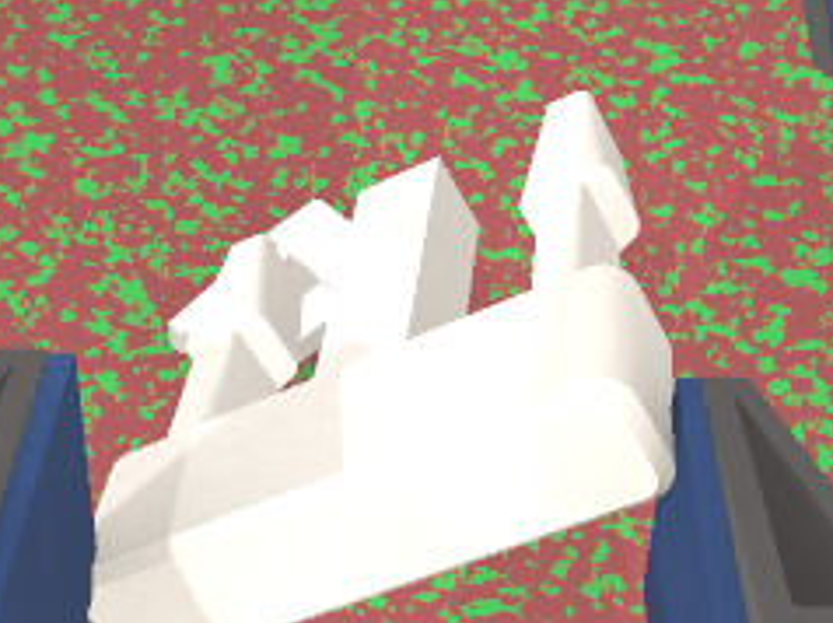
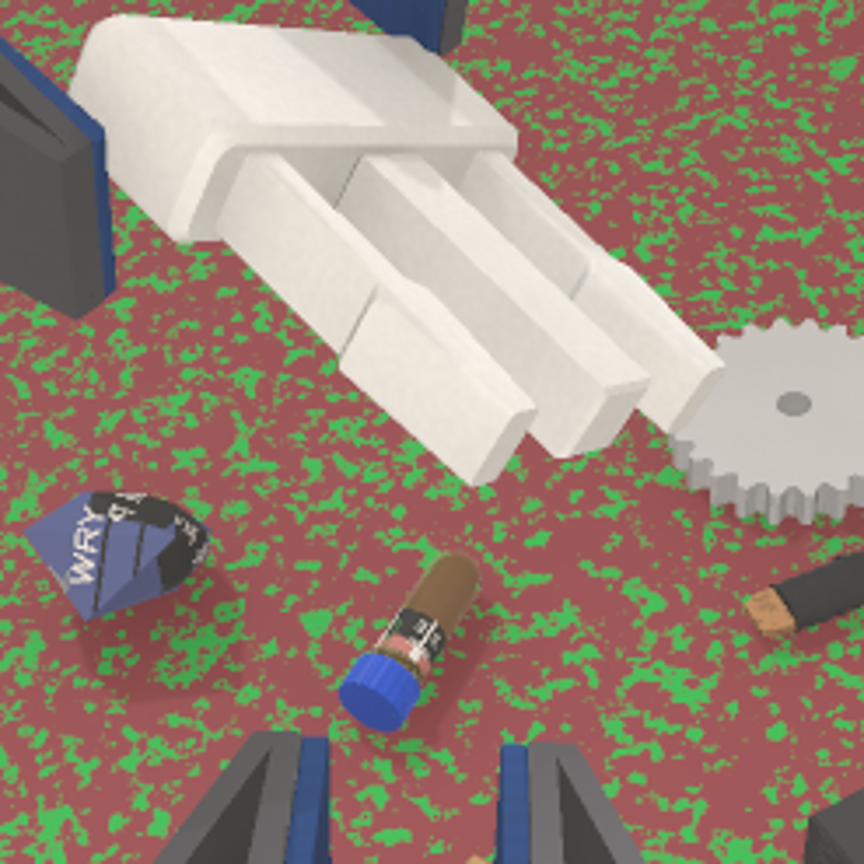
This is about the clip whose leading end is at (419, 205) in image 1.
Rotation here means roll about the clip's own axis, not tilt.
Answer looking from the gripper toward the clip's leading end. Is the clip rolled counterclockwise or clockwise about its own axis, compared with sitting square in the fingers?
Counterclockwise
